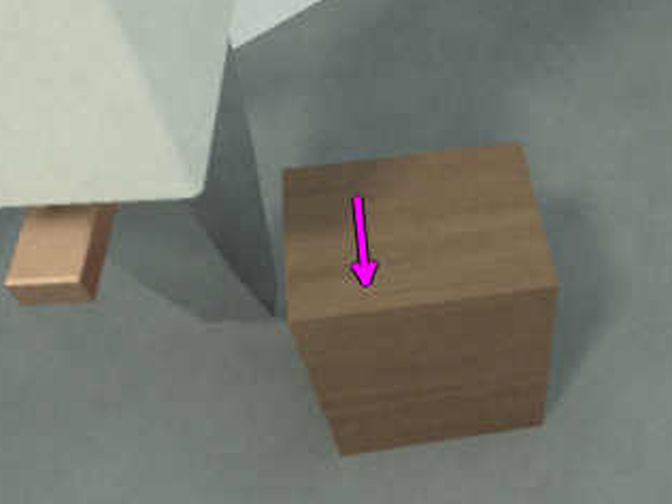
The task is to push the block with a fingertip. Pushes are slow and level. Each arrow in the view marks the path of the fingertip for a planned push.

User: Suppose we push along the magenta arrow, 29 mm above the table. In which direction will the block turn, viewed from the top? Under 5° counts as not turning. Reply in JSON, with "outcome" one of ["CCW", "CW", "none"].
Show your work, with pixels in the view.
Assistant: The push goes from (357, 199) to (365, 282).
In the view, it goes mostly down.
The center of mass is at (424, 309).
The push's line passes left of the center of mass.
Pushing down, left of the center of mass, turns it counterclockwise.
Answer: {"outcome": "CCW"}
